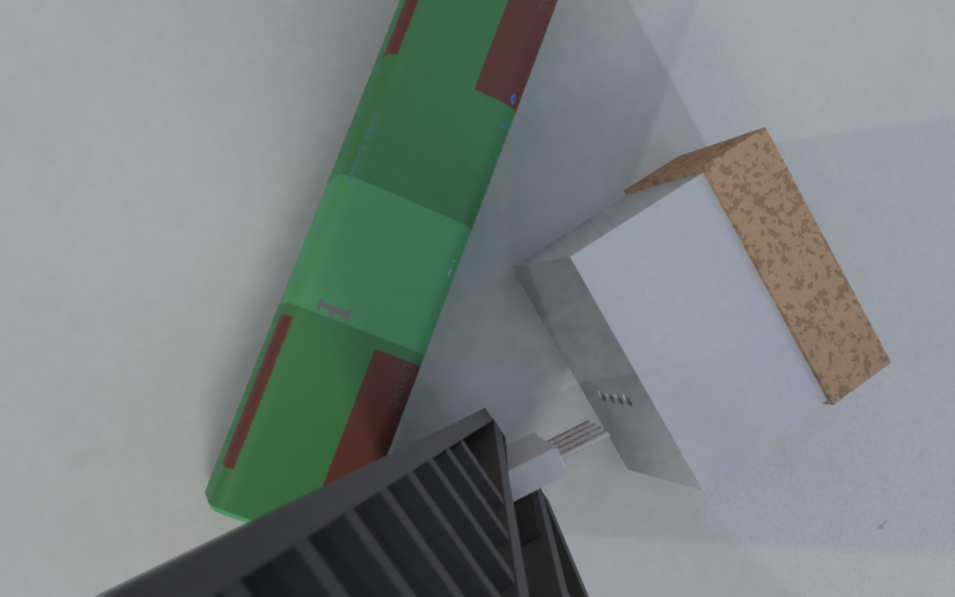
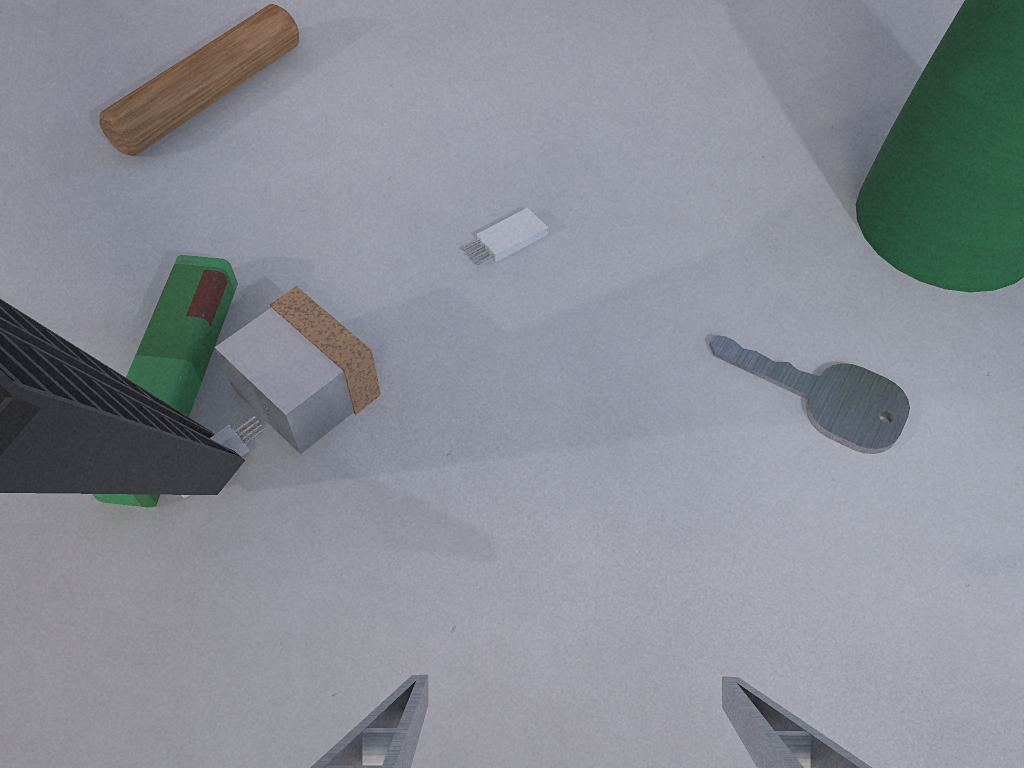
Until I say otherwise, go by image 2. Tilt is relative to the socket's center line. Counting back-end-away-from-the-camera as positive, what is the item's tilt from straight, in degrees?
9 degrees
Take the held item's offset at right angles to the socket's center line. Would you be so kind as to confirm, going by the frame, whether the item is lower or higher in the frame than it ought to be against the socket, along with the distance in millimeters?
Lower, 1.5 mm
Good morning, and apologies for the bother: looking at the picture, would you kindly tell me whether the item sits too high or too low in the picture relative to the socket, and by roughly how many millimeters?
Too low, by 1.5 mm
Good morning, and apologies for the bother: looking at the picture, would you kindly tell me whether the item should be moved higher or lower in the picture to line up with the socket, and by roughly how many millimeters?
Higher, by 1.5 mm
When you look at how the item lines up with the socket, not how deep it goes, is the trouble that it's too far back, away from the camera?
No
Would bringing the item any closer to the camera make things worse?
Yes
